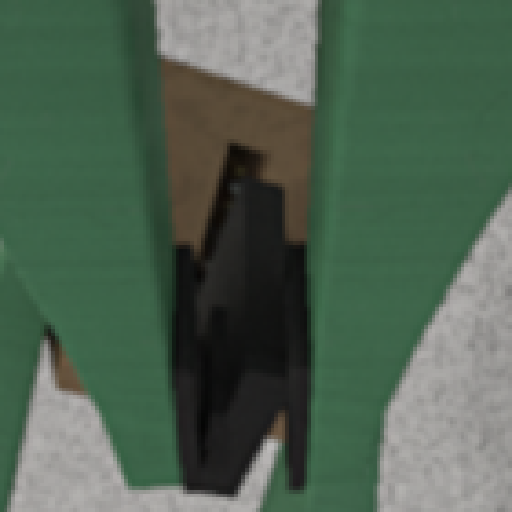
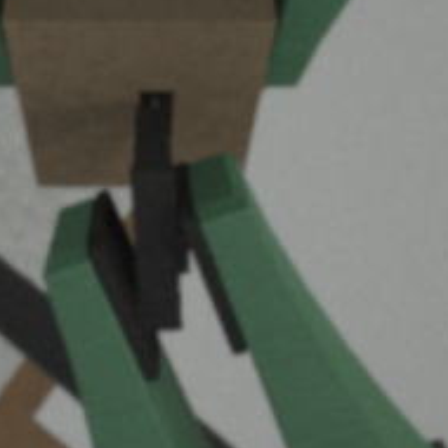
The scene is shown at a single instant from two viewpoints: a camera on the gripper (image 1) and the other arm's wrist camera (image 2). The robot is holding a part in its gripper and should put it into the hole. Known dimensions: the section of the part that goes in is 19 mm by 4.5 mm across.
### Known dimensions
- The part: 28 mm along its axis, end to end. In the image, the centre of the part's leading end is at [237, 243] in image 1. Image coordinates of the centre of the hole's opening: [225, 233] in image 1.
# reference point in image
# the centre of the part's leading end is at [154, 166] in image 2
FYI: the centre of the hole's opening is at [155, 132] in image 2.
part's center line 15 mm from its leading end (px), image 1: [239, 345]
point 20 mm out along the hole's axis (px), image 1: [262, 268]
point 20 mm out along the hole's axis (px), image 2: [157, 247]
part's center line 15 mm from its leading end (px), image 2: [155, 208]
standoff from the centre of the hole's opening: 6.4 mm
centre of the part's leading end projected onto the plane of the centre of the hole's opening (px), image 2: [154, 131]
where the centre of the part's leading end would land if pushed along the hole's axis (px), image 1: [227, 233]
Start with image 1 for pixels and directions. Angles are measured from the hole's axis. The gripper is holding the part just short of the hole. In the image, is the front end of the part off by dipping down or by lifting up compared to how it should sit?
up
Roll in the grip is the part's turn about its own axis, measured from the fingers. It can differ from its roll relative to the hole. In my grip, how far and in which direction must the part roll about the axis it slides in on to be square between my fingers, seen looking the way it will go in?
17.6° counterclockwise
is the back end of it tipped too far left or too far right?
left
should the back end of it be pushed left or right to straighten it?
right
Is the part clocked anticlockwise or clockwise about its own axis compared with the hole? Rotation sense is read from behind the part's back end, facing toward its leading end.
anticlockwise
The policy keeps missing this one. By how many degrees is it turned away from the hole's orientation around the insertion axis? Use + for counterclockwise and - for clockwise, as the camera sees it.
3.5°
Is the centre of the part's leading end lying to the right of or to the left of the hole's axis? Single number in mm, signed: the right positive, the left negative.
+0.2
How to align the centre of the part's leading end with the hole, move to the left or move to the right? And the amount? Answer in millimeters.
0.2 mm left
